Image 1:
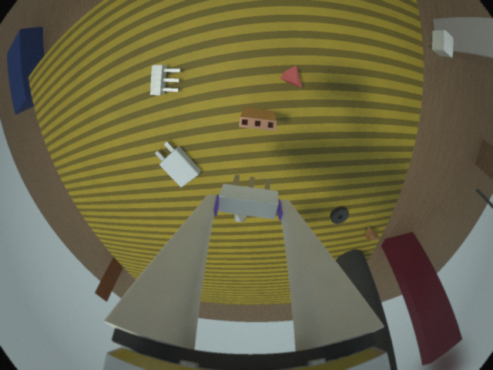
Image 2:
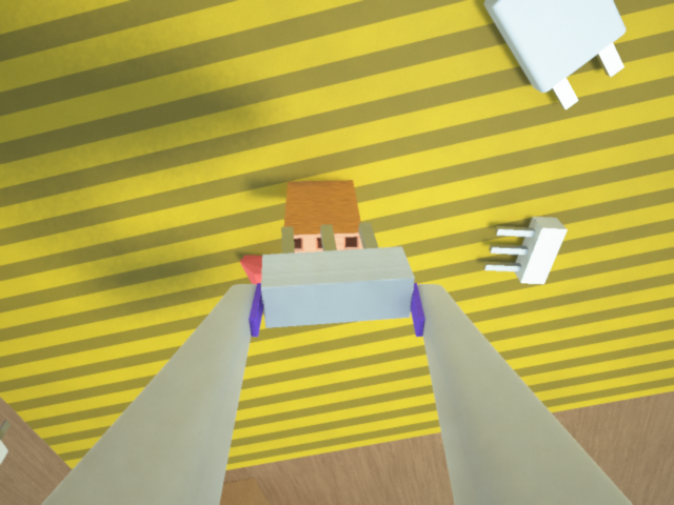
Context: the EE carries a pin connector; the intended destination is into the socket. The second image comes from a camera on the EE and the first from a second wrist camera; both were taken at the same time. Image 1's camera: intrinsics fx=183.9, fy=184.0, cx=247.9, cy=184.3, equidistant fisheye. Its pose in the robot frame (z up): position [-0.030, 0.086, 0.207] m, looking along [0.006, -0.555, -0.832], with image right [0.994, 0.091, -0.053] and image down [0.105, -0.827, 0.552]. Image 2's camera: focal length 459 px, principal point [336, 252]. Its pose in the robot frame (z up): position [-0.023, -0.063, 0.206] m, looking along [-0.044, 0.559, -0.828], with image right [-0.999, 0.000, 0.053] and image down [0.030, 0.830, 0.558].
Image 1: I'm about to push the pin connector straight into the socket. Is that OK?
Not yet. Tilt the pin connector's back end 3° to the right, pivoting on its leading end. Move the pin connector 2.2 mm to the right and 33.0 mm nearer to the camera. Then guide it straight in.
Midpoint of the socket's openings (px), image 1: [257, 123]
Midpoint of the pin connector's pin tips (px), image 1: [252, 178]
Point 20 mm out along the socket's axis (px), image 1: [257, 129]
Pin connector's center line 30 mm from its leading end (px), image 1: [248, 202]
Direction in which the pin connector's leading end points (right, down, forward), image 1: [0.11, -0.55, 0.83]
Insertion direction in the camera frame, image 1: [0.05, -0.55, 0.83]
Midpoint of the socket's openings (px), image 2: [323, 243]
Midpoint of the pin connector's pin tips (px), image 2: [326, 229]
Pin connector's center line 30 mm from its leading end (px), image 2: [336, 289]
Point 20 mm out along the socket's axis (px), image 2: [325, 271]
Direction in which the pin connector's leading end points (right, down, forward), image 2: [-0.11, -0.56, 0.82]
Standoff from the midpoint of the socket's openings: 42.9 mm
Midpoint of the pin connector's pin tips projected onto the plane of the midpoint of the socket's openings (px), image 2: [322, 172]
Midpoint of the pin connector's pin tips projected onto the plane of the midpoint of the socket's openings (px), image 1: [253, 156]
